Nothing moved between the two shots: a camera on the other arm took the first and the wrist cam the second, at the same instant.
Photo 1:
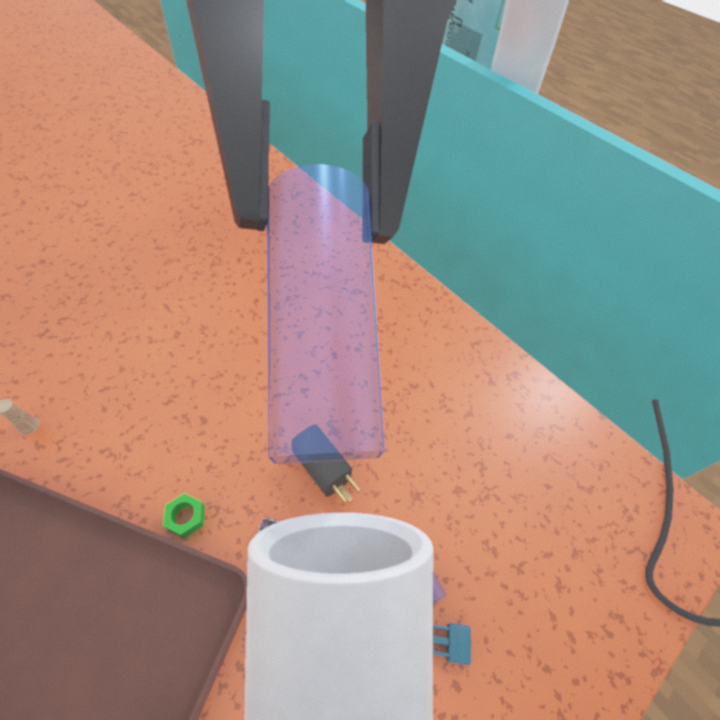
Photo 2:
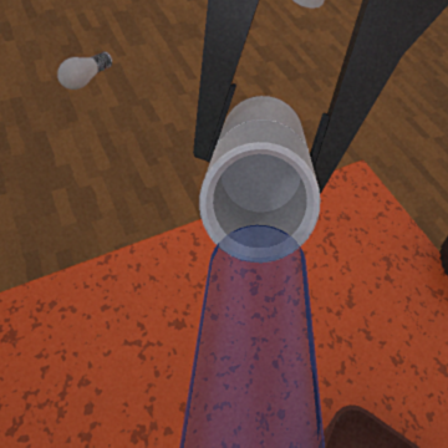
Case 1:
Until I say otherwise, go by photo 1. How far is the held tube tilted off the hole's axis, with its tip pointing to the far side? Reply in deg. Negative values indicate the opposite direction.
-10

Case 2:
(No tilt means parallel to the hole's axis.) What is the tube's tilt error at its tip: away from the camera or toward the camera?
The tip is off by 10° toward the camera.

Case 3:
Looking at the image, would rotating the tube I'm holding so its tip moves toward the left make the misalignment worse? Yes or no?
No

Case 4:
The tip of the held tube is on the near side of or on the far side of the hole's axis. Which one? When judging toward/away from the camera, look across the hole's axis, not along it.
far side

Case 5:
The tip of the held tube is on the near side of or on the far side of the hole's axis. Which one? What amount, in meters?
0.0080 m to the far side
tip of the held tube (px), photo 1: [327, 460]
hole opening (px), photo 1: [341, 538]
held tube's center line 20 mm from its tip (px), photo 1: [323, 337]
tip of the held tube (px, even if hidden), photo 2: [257, 265]
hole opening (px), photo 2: [260, 203]
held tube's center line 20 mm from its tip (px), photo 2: [255, 352]
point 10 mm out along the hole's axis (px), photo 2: [259, 222]
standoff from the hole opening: 0.0091 m
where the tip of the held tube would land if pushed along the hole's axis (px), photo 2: [258, 244]
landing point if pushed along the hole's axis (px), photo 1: [326, 520]

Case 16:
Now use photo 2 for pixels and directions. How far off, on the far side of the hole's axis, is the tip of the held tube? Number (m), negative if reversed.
0.0083

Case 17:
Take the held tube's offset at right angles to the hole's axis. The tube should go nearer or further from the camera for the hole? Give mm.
Nearer, 8.3 mm.
